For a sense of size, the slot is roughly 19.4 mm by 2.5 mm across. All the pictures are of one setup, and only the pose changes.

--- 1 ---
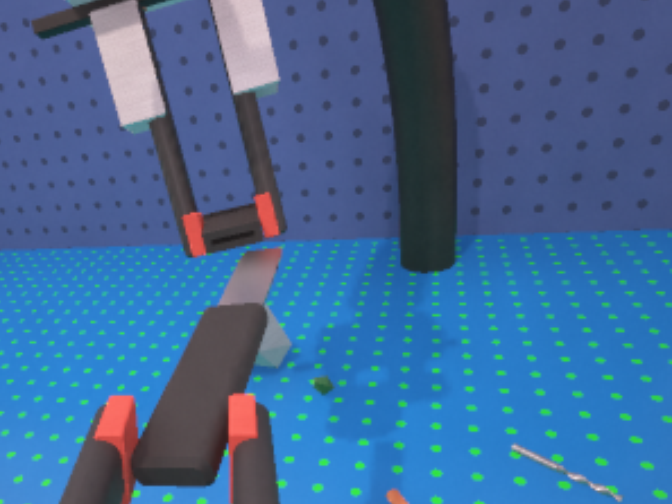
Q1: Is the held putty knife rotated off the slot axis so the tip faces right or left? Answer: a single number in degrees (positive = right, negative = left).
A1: 13
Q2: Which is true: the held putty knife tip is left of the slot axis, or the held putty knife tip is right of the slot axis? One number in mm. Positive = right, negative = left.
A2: 14
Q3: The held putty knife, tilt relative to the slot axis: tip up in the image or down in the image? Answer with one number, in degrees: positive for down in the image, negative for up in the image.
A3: -12
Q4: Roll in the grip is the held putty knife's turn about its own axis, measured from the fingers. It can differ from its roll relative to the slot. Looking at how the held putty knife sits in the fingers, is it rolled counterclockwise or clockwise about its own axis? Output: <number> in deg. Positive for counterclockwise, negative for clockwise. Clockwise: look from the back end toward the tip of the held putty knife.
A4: 13
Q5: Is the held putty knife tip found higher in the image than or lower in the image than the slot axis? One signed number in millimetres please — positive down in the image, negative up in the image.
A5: 4
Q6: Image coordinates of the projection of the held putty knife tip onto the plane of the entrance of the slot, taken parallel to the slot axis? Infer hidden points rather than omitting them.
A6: (263, 247)

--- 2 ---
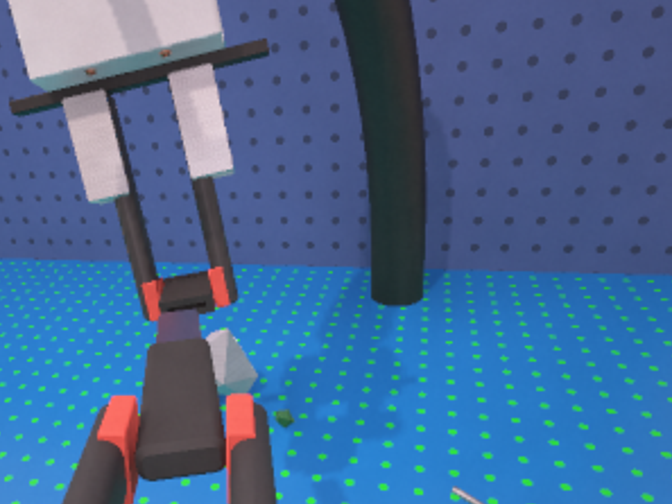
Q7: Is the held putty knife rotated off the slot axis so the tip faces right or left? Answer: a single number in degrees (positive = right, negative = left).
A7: -4
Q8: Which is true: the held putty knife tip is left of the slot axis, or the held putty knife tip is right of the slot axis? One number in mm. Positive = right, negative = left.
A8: -3
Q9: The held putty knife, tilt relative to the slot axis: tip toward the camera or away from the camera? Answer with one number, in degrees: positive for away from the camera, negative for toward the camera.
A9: 5
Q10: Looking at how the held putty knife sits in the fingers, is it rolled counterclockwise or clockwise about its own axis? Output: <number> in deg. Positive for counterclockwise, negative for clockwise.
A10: 5
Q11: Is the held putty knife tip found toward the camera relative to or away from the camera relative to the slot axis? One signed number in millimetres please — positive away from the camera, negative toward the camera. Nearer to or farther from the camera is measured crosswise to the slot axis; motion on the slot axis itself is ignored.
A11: -1
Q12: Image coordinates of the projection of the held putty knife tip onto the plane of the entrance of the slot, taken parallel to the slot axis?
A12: (179, 304)

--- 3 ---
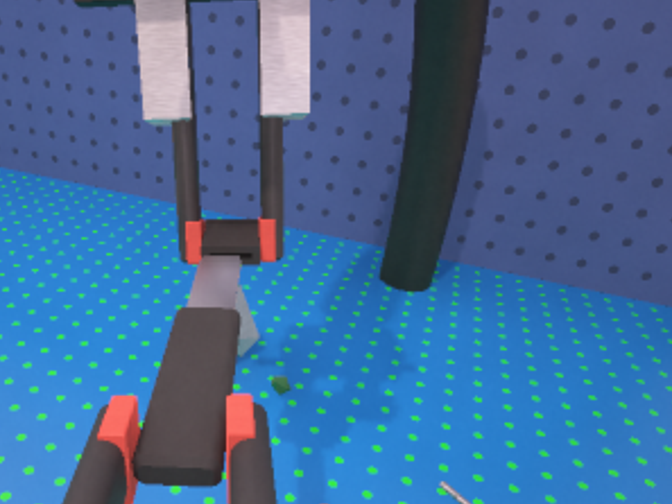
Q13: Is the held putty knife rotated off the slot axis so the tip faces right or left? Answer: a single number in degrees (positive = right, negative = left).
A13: 2
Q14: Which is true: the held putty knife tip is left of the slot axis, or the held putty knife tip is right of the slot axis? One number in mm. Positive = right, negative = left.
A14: -4
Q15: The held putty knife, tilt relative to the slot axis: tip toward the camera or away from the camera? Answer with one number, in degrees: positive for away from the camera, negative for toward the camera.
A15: -5
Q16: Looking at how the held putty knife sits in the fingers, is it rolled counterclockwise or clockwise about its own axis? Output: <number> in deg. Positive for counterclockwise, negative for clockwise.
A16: 0
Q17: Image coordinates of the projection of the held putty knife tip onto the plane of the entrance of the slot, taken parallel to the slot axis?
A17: (221, 255)
